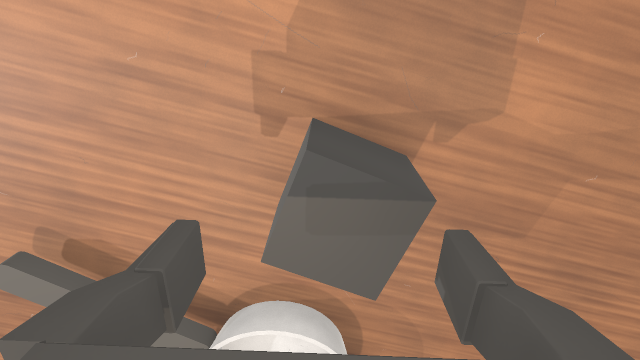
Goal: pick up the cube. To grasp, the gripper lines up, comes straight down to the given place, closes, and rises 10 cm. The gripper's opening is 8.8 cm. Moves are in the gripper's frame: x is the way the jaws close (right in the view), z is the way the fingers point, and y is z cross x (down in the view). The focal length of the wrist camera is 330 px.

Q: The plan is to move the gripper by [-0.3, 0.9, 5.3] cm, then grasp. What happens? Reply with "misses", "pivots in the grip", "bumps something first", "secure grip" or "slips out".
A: bumps something first

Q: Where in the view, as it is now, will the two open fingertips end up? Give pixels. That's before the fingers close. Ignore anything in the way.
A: [234, 205] and [400, 211]

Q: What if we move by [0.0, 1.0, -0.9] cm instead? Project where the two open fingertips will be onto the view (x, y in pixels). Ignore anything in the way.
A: [197, 287] and [442, 296]

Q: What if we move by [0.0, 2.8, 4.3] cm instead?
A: [237, 245] and [404, 251]

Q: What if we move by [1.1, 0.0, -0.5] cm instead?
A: [227, 258] and [473, 267]

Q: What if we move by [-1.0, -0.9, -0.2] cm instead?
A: [169, 228] and [416, 237]

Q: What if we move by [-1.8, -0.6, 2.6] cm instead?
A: [181, 201] and [381, 208]

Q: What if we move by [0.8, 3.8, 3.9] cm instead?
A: [251, 266] and [418, 272]

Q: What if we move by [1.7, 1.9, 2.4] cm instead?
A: [261, 252] and [452, 259]

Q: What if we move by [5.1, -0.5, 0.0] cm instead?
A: [339, 240] and [581, 249]
